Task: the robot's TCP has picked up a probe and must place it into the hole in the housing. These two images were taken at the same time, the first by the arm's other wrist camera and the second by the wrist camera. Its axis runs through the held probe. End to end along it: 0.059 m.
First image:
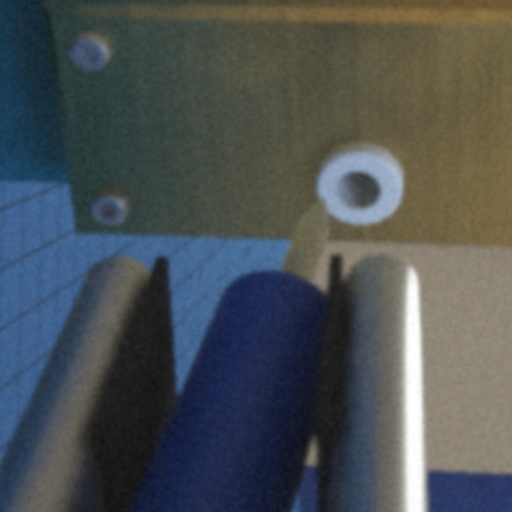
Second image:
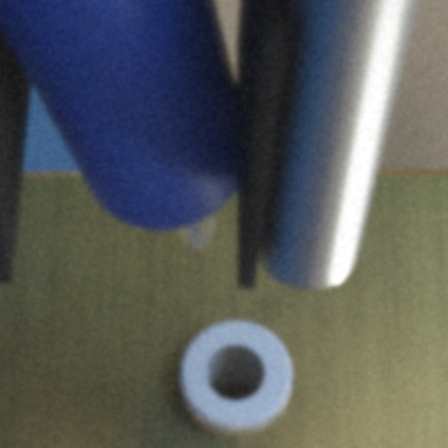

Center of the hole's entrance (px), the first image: (358, 190)
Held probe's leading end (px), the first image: (323, 199)
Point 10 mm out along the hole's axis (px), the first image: (350, 241)
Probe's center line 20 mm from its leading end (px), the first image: (278, 327)
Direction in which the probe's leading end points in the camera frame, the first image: [0.18, -0.44, 0.88]
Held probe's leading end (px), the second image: (203, 248)
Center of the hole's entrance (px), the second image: (235, 372)
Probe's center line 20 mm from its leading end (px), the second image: (163, 146)
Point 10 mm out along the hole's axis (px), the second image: (234, 336)
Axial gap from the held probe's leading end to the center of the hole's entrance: 12.3 mm
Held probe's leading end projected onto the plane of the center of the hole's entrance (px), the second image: (207, 299)
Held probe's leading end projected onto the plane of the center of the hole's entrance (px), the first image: (334, 138)
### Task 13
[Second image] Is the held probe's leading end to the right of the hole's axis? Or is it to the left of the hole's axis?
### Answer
Left
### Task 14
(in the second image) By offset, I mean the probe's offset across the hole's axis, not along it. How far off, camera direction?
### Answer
7.4 mm too far from the camera.
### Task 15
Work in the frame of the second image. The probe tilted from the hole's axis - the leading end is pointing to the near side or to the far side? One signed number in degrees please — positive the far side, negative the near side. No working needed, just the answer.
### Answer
+1
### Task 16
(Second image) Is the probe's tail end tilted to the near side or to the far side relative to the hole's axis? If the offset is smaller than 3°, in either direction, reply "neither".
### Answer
neither
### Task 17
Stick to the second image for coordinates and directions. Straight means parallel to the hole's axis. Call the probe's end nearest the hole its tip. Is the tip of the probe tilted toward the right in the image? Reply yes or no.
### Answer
yes
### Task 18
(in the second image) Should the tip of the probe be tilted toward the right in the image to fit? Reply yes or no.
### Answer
no
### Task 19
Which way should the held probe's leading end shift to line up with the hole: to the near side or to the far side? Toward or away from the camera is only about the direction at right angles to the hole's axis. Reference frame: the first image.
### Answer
Far side
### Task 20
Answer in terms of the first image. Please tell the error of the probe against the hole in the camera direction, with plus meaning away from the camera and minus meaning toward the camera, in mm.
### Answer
-6.7 mm
